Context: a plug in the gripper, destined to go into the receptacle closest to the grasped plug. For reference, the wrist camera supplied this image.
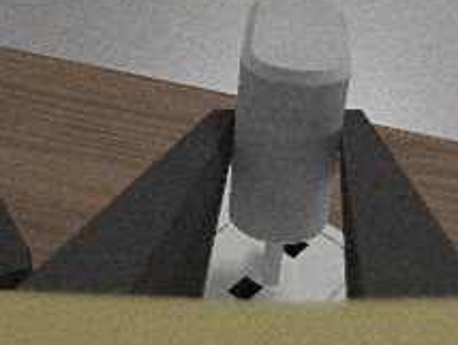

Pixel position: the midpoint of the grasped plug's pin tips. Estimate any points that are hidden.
[271, 248]
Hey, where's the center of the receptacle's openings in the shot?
[270, 267]
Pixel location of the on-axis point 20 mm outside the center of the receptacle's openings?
[287, 208]
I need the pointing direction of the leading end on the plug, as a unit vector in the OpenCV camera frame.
[-0.12, 0.86, 0.49]
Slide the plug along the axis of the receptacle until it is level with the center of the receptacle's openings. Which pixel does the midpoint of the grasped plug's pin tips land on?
[265, 271]
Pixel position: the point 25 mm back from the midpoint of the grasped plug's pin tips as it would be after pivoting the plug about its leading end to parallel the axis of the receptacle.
[294, 169]
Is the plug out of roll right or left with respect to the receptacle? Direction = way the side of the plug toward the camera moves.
Right
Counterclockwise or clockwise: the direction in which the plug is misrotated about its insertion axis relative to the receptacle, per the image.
counterclockwise
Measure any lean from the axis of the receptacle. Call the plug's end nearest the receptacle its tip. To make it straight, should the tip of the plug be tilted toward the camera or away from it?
The tip should be tilted 3° away from the camera.
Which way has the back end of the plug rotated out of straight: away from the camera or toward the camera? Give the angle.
Away from the camera, 3°
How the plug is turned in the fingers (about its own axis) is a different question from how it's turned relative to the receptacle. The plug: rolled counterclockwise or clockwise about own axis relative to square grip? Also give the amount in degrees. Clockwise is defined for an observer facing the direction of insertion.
1 degree counterclockwise
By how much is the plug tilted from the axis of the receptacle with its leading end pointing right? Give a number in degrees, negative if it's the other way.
7
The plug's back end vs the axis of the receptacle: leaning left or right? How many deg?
7 degrees left
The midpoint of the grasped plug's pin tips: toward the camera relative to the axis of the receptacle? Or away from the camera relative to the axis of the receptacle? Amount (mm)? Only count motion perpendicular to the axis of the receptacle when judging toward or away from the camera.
2.2 mm toward
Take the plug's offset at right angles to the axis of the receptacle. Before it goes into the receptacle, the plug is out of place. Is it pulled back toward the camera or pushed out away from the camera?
Pulled back
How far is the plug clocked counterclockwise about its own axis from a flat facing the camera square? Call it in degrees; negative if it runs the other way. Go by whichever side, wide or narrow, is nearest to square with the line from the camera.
2
